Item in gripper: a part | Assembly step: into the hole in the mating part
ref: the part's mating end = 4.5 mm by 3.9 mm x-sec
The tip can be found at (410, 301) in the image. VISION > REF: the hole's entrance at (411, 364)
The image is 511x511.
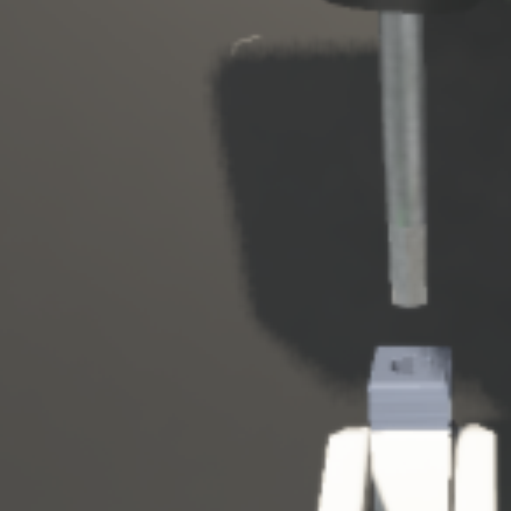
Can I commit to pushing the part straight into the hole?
No. Move the part 2.2 mm closer to the camera. Then push it straight in.
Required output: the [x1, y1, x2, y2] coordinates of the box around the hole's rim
[391, 354, 430, 374]
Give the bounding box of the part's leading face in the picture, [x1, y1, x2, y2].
[392, 293, 427, 309]
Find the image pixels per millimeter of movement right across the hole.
8.7
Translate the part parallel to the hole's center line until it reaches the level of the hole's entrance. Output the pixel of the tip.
(411, 355)
